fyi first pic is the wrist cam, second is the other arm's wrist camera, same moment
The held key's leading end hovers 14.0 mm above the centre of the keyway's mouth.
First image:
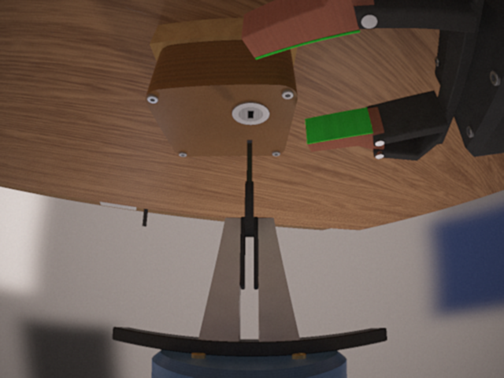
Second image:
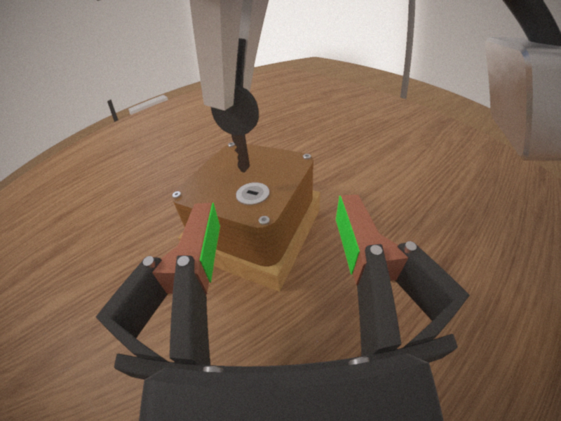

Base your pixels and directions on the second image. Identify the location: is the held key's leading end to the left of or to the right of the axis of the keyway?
Left

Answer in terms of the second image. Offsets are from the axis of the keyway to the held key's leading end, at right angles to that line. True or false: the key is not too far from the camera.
False

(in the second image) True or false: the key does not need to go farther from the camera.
True
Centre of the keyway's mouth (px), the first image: x=250, y=114
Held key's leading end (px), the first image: x=249, y=140
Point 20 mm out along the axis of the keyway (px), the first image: x=250, y=148
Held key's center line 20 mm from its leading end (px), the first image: x=249, y=177
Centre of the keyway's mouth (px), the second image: x=252, y=192
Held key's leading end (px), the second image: x=244, y=171
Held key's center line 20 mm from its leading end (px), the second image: x=238, y=138
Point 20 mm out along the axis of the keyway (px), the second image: x=247, y=163
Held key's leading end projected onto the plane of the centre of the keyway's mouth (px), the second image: x=248, y=191
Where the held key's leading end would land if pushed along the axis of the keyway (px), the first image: x=249, y=118
